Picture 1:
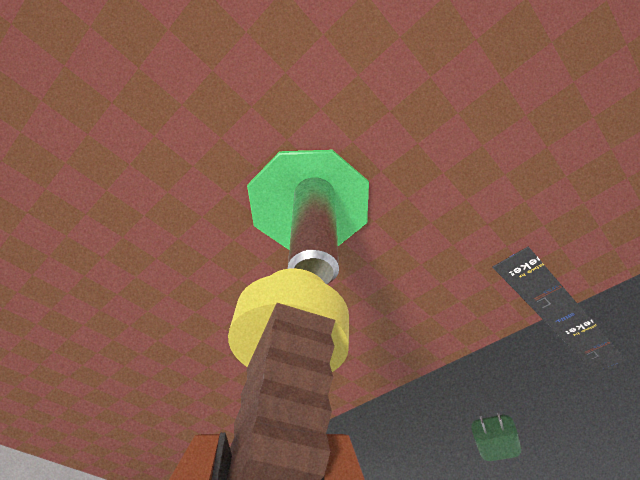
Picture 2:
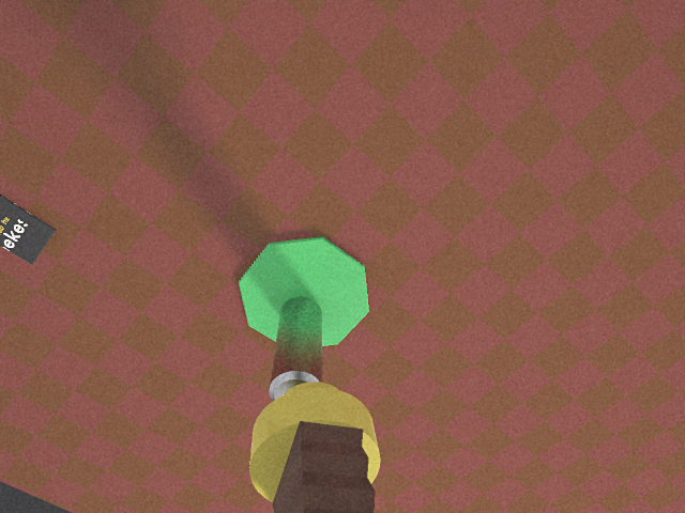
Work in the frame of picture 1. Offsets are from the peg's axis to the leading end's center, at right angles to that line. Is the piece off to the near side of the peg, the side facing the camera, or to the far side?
far
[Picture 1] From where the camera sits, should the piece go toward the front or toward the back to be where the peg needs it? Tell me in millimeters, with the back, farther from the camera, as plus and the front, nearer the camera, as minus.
-1.9 mm
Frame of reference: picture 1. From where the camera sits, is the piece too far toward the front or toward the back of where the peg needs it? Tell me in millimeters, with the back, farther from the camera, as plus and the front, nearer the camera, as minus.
+1.9 mm
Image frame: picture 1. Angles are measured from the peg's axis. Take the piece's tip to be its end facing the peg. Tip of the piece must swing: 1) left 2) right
1
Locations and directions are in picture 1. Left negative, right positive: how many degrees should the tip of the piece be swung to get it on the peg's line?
-4°
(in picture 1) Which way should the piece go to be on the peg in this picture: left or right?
right
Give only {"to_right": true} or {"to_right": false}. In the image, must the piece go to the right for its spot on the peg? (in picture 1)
{"to_right": true}
